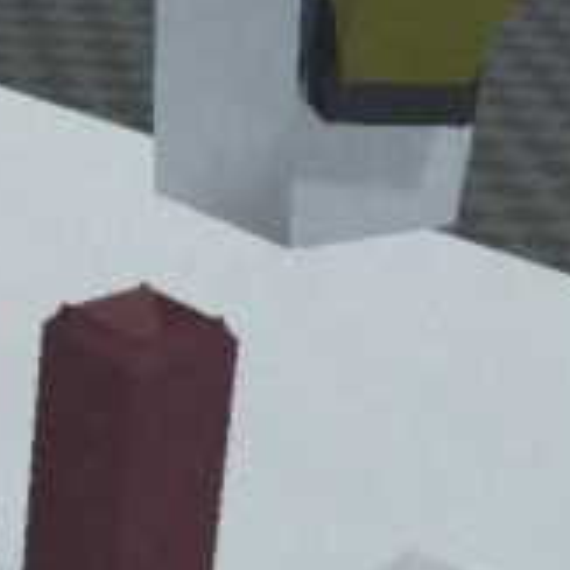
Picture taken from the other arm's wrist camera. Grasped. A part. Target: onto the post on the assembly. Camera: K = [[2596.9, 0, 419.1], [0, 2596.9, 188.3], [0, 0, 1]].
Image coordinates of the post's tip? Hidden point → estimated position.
(143, 311)
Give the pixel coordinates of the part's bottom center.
(315, 170)
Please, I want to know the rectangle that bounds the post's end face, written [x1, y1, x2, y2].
[57, 279, 228, 344]
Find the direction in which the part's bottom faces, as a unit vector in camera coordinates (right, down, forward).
[-0.06, 0.88, 0.47]
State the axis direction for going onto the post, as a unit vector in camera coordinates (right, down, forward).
[-0.12, 0.94, 0.33]
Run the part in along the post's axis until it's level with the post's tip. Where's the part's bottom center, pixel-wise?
(306, 254)
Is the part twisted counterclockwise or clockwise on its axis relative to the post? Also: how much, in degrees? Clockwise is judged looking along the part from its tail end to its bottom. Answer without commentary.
25° clockwise
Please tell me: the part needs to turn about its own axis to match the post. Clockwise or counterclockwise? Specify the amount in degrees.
25° counterclockwise
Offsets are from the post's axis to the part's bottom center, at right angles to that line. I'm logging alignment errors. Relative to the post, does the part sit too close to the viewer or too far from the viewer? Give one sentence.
It sits too far from the viewer.
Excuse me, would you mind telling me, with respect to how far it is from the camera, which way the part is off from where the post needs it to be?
Too far from the camera
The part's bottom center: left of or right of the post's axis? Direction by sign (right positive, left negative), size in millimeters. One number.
+14
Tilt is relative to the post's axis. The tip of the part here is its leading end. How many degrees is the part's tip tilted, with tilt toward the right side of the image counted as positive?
4°
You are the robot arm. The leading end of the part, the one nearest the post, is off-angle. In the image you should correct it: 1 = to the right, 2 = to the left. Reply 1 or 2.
2
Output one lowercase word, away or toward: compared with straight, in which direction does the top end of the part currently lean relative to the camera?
toward
